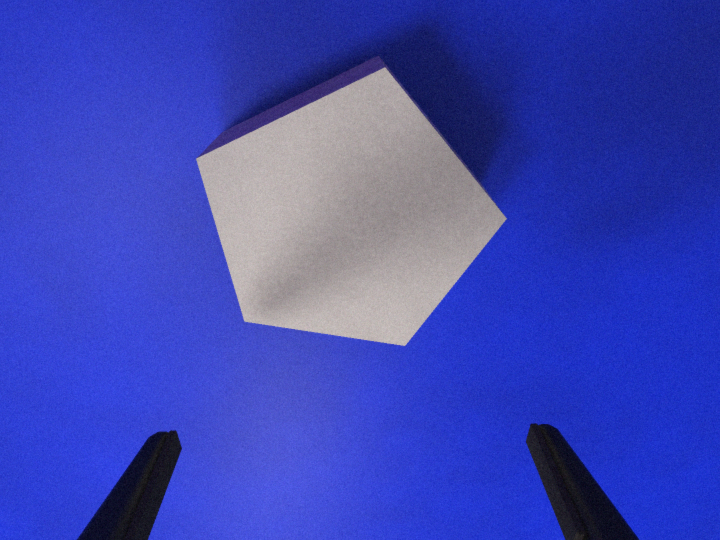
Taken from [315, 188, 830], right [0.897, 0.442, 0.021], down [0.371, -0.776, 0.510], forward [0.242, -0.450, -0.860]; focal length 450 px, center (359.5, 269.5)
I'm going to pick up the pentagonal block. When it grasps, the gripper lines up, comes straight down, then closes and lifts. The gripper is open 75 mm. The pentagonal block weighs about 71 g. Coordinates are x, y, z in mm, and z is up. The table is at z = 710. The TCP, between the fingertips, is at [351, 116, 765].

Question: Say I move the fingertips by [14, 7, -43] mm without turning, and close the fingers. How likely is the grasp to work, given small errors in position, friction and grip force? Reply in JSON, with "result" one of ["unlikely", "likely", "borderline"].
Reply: {"result": "unlikely"}

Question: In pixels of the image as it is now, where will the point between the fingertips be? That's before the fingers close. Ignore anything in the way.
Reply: [406, 315]

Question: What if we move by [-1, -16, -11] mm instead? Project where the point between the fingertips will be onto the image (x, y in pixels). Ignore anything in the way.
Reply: [323, 437]

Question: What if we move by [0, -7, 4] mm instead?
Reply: [340, 471]

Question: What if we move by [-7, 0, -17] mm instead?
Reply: [327, 370]

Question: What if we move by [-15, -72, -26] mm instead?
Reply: [216, 491]

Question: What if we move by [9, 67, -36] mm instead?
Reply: [522, 128]
